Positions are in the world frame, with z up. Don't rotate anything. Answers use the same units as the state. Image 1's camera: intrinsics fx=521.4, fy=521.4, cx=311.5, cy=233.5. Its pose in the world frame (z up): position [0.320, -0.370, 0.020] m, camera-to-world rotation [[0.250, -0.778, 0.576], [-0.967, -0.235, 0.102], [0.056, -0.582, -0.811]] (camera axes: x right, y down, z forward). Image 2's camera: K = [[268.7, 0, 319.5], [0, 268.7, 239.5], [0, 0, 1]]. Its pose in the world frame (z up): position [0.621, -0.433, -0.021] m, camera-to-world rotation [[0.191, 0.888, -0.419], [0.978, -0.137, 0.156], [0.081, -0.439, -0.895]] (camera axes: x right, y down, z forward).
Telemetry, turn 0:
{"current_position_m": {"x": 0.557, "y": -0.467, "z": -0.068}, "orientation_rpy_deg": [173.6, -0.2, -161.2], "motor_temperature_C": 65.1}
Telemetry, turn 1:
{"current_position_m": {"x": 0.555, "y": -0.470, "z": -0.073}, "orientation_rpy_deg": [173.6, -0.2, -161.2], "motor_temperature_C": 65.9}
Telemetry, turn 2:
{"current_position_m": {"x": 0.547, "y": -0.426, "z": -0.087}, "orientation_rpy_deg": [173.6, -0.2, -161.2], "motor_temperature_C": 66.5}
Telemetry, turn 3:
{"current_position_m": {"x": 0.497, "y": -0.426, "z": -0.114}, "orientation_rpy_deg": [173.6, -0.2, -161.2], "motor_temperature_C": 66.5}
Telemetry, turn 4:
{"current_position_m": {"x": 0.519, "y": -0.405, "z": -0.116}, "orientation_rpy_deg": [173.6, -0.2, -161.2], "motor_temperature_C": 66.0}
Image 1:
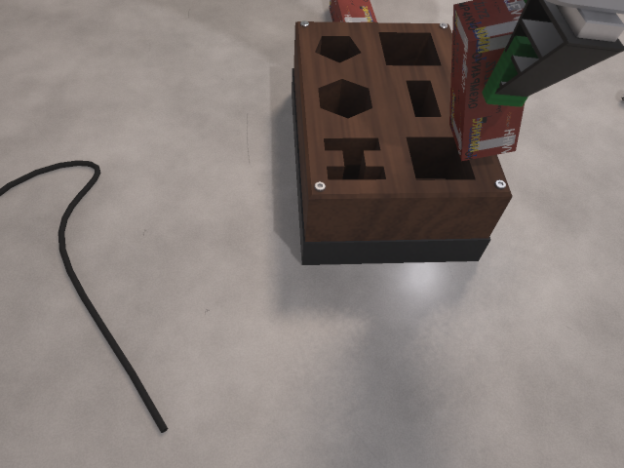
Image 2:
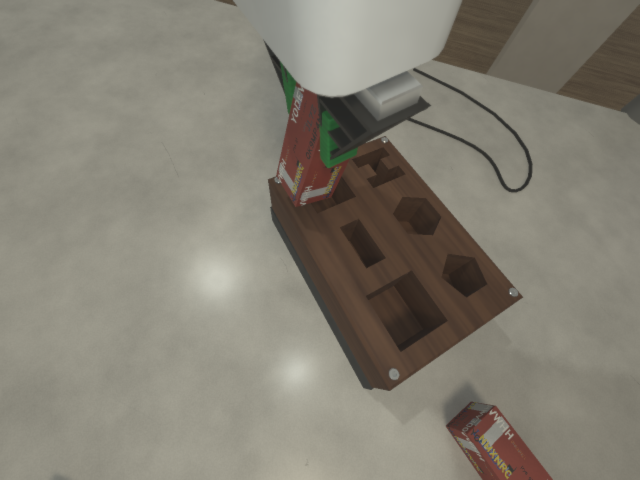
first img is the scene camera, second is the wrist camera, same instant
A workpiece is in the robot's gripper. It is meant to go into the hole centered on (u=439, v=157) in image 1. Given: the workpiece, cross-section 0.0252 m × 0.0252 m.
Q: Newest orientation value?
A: [173.6, -0.2, -161.2]
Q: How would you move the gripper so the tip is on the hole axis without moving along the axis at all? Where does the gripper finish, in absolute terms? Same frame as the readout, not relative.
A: {"x": 0.512, "y": -0.389, "z": -0.116}
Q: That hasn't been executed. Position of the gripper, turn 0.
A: {"x": 0.557, "y": -0.467, "z": -0.068}
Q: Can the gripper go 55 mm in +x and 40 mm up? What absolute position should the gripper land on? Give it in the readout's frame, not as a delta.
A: {"x": 0.574, "y": -0.405, "z": -0.076}
